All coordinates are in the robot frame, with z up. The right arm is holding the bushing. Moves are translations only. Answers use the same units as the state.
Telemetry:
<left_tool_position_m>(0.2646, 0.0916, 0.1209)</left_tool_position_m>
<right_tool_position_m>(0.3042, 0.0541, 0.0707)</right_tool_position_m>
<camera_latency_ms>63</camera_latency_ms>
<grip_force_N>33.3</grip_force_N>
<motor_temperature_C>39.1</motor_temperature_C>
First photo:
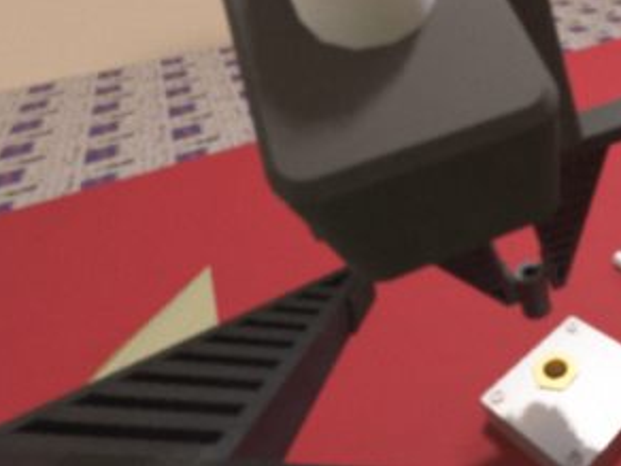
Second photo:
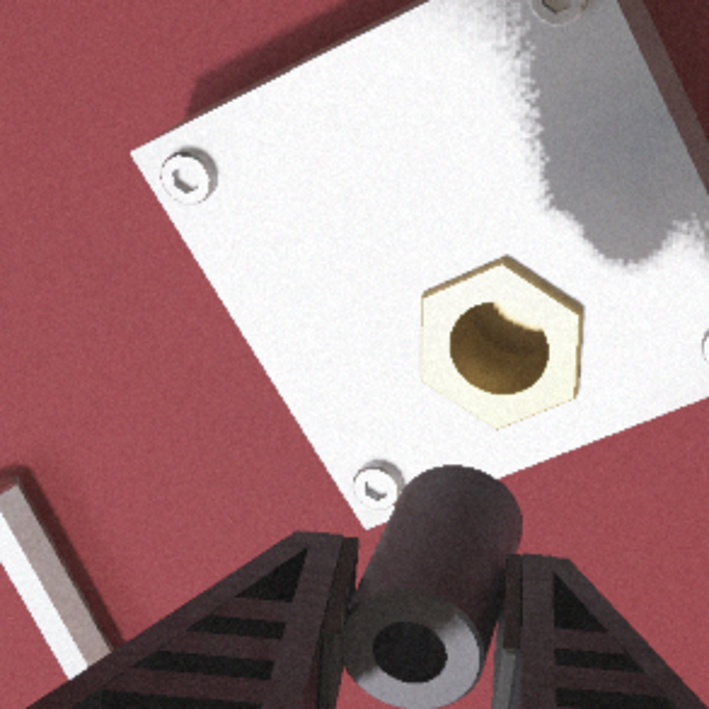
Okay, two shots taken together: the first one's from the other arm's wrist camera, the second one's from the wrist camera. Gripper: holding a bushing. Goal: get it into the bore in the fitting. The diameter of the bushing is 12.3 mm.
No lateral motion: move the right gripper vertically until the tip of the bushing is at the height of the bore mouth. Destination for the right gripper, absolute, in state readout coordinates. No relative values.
(0.3042, 0.0541, 0.0283)
